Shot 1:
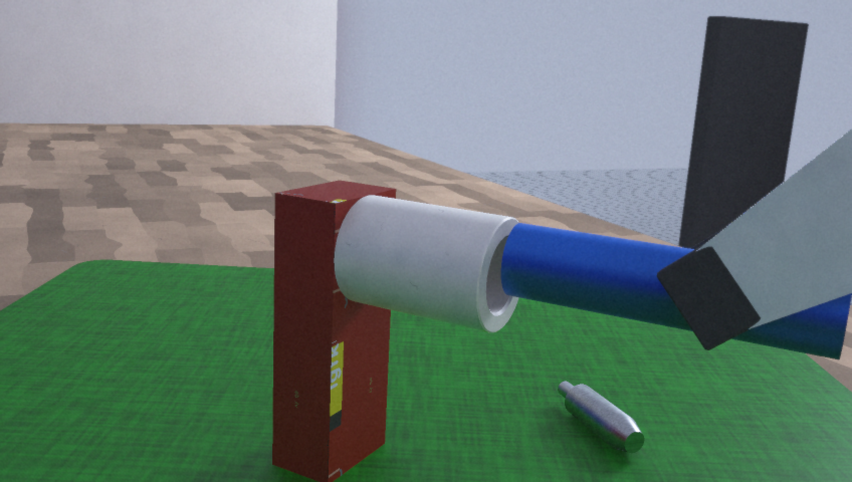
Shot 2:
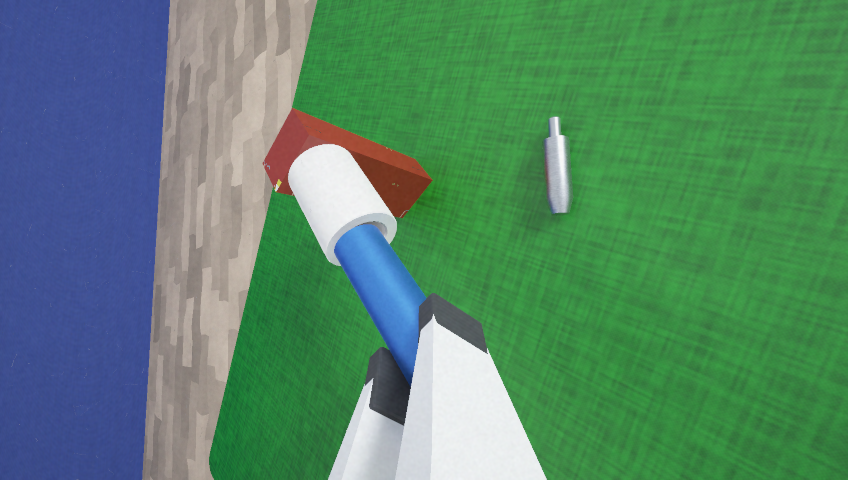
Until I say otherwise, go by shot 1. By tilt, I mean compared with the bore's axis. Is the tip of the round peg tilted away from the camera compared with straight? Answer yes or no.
no
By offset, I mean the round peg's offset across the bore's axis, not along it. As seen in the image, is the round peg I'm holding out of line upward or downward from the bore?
upward
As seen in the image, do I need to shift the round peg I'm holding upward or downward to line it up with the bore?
downward
